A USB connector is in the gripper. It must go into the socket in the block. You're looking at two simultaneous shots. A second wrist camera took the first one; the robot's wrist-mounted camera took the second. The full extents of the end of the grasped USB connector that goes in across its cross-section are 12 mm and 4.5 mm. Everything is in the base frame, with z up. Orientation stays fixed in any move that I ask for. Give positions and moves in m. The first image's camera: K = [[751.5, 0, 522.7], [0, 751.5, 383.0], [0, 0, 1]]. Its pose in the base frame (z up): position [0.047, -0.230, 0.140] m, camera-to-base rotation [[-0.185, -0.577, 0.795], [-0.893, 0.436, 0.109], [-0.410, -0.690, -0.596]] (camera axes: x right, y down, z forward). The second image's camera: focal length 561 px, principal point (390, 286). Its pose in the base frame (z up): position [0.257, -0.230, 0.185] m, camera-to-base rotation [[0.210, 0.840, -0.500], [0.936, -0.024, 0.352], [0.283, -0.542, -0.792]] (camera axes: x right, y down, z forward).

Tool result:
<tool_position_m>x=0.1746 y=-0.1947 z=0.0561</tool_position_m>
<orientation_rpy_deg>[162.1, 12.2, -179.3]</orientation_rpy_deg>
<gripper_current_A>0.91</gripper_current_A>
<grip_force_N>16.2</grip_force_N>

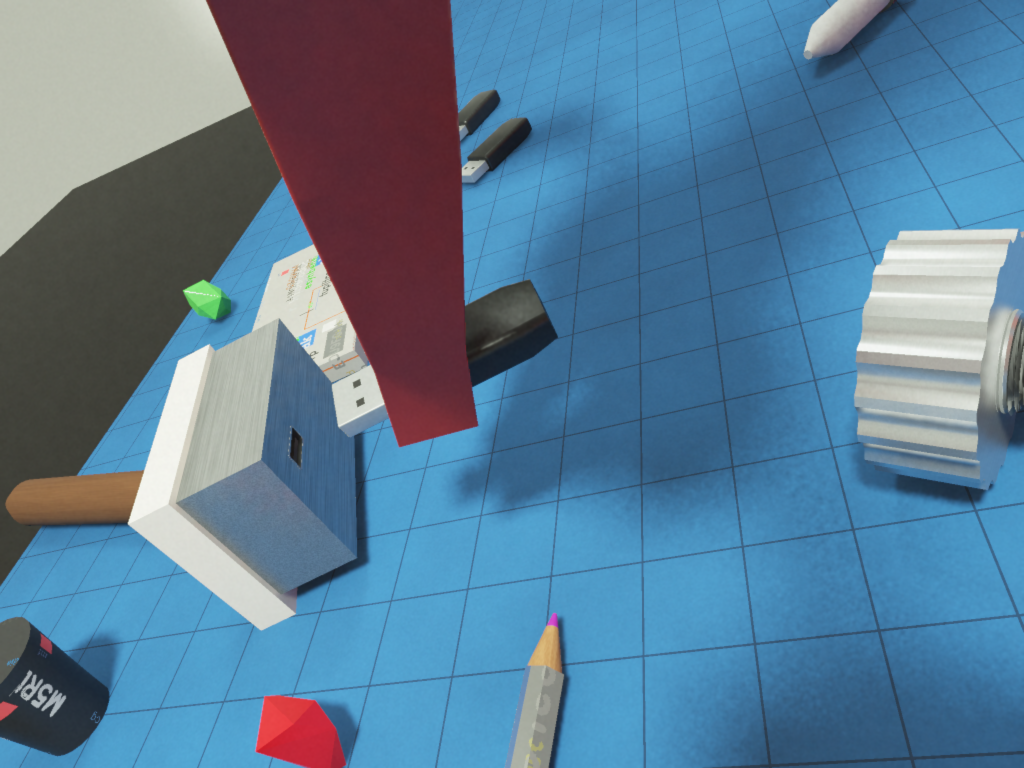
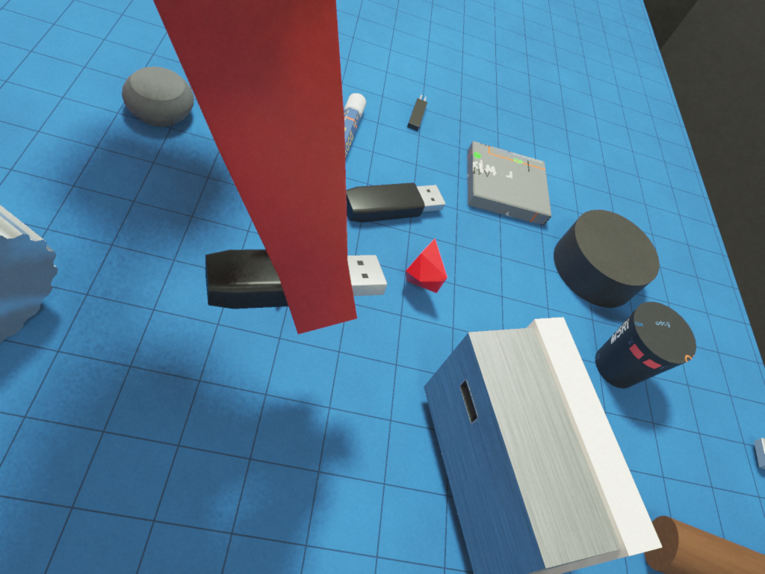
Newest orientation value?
[162.1, 12.2, -179.3]
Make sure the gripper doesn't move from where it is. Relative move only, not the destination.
x=0.0000 y=0.0000 z=0.0000
